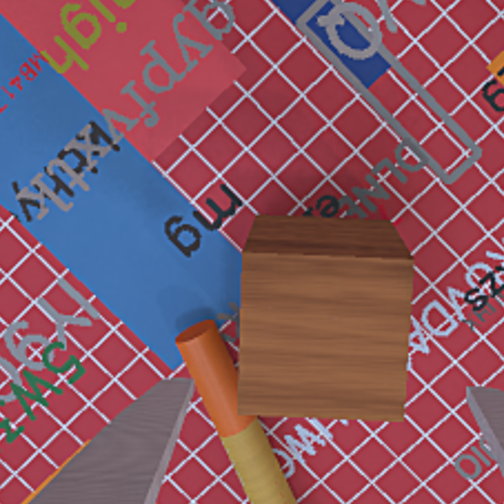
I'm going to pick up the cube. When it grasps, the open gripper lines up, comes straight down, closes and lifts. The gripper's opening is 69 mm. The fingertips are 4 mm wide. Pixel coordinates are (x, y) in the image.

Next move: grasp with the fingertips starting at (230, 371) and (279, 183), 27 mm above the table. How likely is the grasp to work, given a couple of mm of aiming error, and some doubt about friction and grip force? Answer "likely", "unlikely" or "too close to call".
unlikely
